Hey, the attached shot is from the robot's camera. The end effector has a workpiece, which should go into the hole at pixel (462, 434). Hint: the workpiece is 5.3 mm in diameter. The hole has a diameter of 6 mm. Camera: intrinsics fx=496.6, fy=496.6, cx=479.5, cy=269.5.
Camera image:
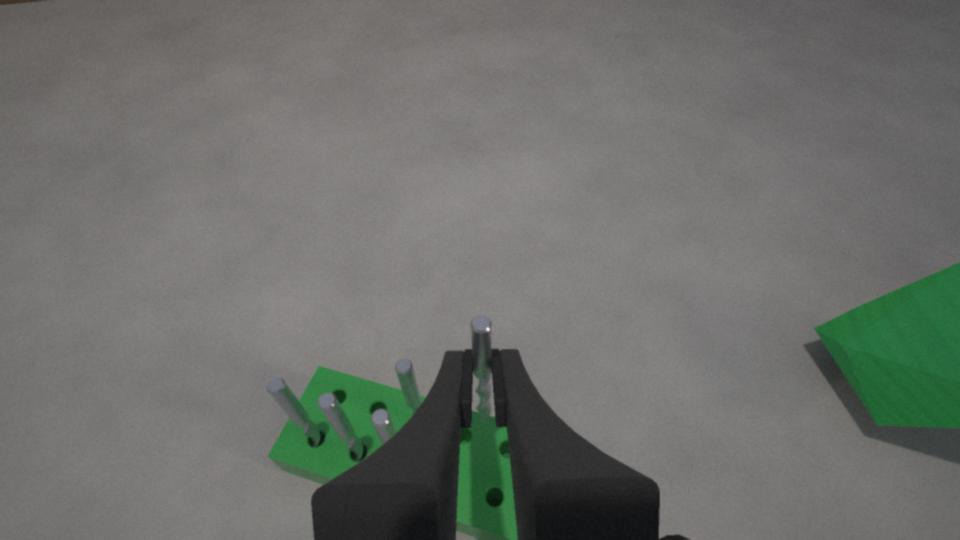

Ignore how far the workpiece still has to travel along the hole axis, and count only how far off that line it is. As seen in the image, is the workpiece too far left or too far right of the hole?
Too far right
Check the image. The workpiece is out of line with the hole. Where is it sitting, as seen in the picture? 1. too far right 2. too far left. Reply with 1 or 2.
1
